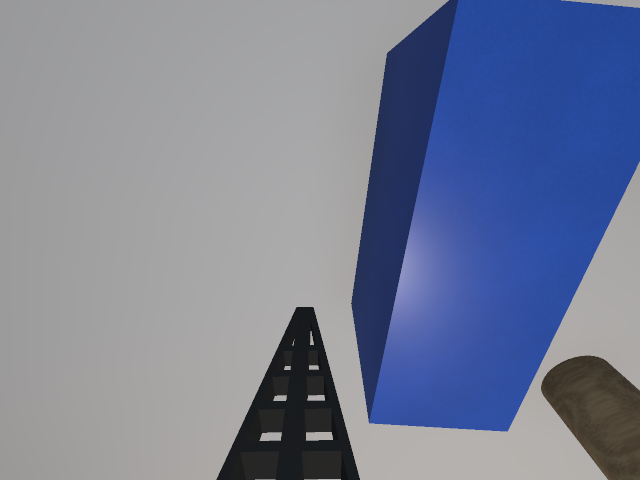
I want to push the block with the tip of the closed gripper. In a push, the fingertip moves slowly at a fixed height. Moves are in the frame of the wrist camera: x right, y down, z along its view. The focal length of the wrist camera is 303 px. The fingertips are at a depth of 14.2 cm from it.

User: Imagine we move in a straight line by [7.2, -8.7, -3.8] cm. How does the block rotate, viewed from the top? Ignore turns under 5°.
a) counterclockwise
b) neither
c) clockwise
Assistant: c
